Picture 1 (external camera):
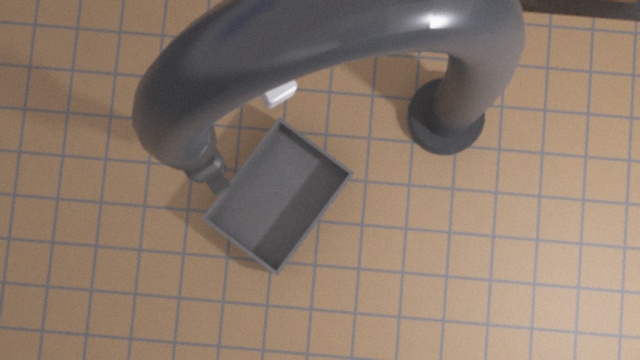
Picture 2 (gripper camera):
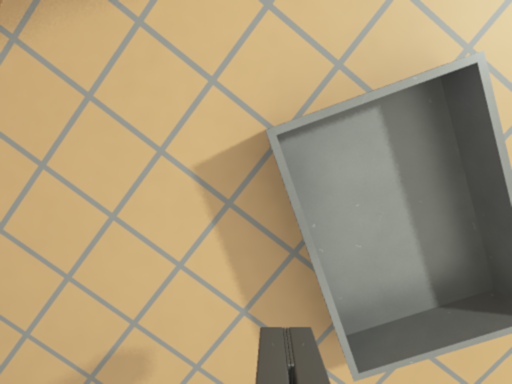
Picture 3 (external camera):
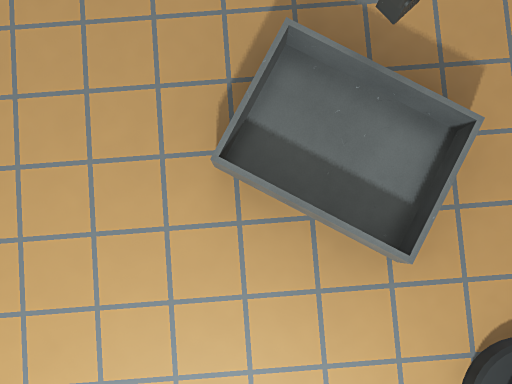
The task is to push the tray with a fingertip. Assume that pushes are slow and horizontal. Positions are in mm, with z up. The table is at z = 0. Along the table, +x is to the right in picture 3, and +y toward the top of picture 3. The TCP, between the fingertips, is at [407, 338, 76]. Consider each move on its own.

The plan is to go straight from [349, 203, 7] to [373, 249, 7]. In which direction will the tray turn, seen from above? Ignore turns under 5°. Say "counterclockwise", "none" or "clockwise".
none

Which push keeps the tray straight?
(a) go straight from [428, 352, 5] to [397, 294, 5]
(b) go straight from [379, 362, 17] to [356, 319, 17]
(a)

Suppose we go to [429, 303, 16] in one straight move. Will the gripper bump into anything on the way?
Yes.
